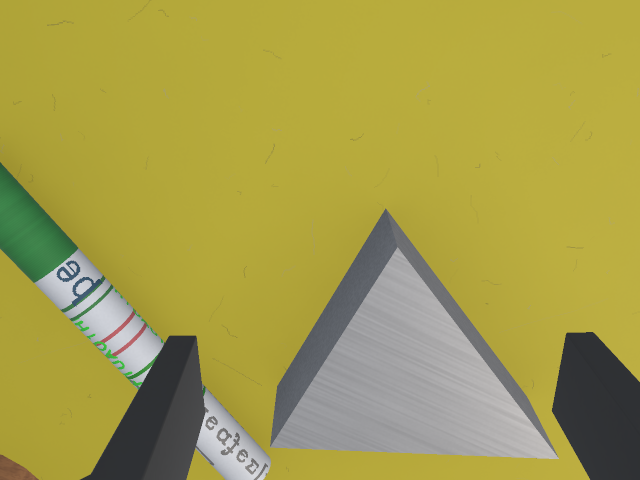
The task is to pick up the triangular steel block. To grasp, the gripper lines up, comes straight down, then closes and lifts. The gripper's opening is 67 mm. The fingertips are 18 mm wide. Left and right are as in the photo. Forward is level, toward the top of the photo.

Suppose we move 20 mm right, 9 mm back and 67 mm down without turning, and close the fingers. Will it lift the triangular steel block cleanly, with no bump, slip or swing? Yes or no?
No

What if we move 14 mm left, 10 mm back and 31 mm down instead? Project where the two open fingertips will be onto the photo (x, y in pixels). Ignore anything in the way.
[170, 331] and [444, 328]

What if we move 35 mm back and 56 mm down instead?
[247, 357] and [468, 356]

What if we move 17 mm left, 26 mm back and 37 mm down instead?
[172, 373] and [424, 371]

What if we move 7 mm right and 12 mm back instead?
[241, 424] and [584, 422]
